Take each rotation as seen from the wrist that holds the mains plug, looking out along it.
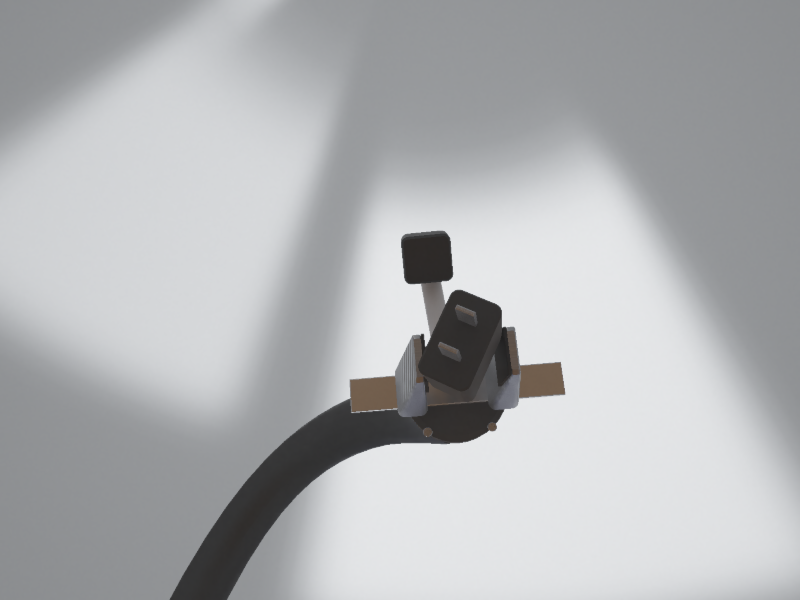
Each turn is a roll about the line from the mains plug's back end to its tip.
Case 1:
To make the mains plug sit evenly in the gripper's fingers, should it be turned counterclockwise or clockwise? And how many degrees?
Clockwise, 30 degrees
